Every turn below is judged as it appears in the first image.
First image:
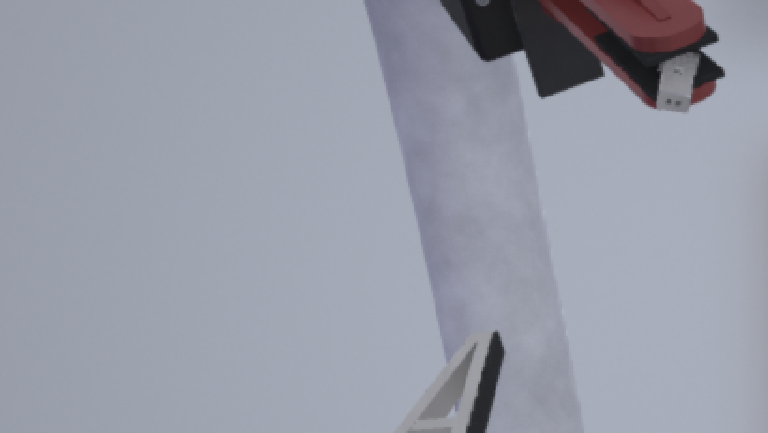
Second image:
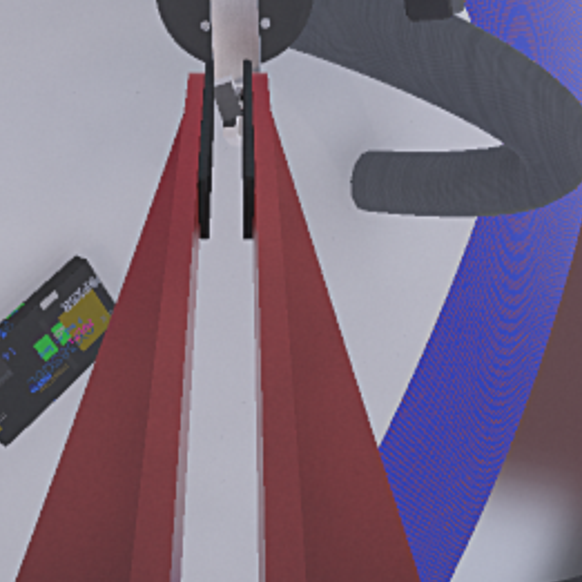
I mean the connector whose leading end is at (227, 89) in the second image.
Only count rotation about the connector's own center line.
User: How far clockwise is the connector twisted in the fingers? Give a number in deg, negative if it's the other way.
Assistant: 20
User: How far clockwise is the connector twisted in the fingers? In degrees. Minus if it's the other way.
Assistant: 20
